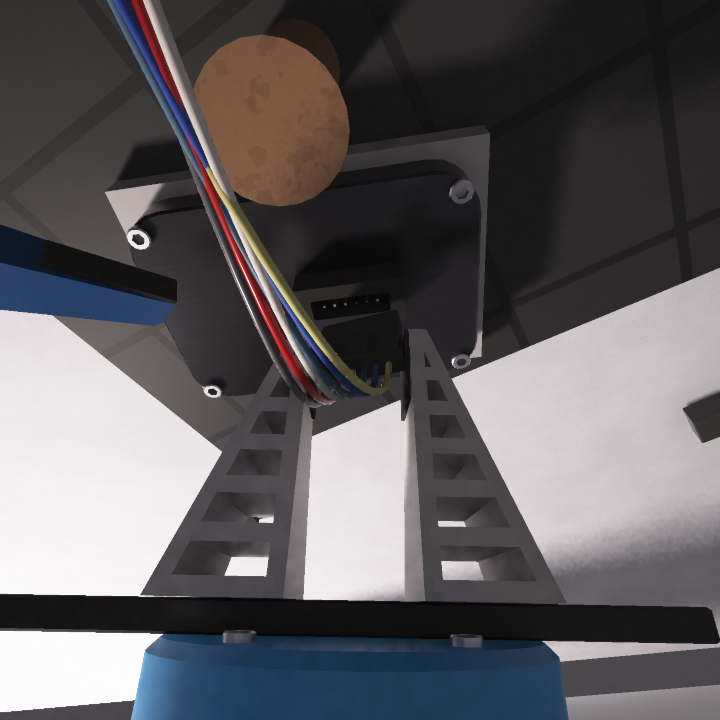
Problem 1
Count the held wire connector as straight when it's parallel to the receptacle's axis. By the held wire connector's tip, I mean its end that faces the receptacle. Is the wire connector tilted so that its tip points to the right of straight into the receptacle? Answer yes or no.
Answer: yes
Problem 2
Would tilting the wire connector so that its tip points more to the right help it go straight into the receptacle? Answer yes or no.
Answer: no
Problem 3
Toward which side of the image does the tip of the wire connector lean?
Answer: Right
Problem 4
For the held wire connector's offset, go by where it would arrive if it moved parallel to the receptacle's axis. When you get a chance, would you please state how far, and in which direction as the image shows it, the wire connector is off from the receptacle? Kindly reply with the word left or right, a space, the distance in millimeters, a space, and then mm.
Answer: right 3 mm
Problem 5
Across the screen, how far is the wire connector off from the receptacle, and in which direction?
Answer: 3 mm to the right
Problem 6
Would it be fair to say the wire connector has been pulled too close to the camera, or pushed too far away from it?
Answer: pushed
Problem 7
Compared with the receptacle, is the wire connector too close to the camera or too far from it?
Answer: Too far
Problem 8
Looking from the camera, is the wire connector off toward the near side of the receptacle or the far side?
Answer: Far side
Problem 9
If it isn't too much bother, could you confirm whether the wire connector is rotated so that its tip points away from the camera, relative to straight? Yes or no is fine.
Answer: Yes
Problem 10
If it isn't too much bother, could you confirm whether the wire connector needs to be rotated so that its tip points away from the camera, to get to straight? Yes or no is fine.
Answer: No
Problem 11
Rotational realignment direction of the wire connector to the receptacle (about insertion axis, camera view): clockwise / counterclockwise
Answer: clockwise
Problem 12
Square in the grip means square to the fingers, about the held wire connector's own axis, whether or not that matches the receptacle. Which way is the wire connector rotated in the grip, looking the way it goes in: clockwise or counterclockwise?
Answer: counterclockwise
